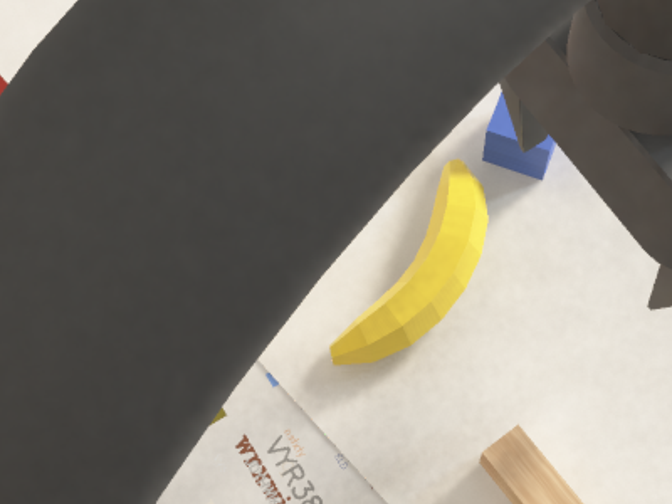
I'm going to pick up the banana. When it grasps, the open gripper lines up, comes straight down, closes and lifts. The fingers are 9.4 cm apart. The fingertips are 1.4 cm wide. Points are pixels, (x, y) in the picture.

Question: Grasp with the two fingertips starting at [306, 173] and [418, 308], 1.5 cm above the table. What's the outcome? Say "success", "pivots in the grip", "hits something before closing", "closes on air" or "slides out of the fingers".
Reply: hits something before closing
